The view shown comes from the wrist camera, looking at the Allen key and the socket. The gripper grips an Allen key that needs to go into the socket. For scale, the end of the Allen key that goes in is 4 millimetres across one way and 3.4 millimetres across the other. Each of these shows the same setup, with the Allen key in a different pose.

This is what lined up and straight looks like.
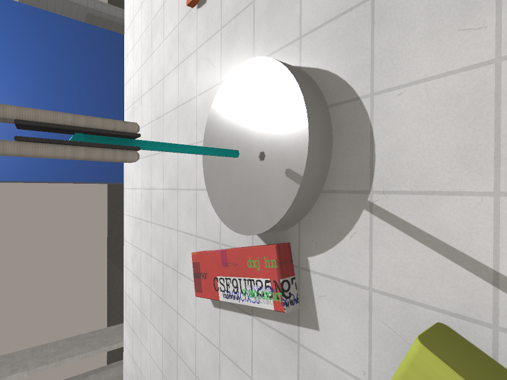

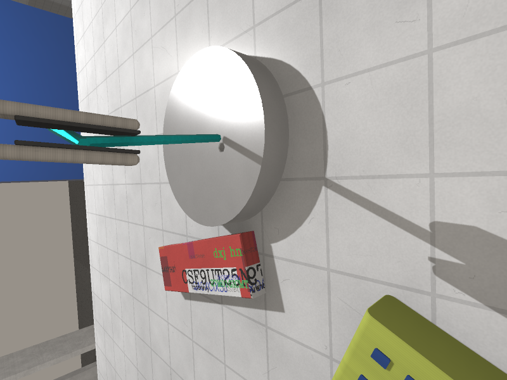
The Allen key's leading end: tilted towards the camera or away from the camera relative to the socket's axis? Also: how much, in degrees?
11 degrees away

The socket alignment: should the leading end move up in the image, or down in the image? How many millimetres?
4.6 mm down

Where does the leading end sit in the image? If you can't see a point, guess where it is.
(218, 137)

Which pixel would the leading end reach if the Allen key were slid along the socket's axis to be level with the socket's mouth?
(221, 138)

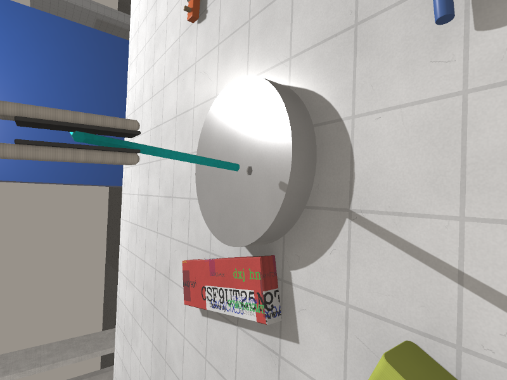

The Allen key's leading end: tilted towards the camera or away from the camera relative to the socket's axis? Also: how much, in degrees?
1 degree towards

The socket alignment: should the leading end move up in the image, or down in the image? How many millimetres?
0.9 mm down

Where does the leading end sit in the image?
(237, 167)

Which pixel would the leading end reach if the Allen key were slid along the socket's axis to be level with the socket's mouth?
(259, 170)

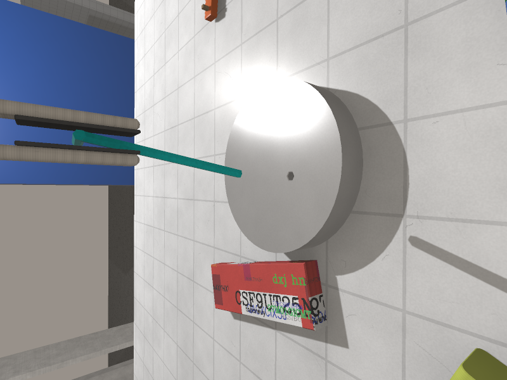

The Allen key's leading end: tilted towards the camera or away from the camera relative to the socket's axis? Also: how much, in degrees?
5 degrees towards

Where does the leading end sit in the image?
(240, 174)

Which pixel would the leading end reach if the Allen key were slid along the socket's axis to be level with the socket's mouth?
(285, 176)
